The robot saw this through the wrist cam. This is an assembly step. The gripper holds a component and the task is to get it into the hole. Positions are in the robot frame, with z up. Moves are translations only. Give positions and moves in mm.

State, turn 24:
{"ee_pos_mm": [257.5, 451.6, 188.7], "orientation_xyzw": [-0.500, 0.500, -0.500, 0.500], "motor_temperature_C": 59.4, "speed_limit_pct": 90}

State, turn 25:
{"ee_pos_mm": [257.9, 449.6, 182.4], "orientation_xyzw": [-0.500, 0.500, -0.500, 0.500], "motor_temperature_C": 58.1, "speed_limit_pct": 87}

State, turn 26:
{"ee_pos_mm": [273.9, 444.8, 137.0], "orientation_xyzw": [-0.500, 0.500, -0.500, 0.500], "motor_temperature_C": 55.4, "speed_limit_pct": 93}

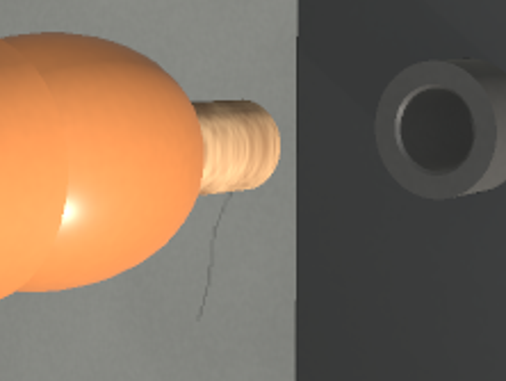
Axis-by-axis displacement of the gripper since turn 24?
[16.4, -6.8, -51.7]
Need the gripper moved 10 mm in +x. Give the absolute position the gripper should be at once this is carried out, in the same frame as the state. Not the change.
[283.9, 444.8, 137.0]
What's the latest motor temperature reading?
55.4 C
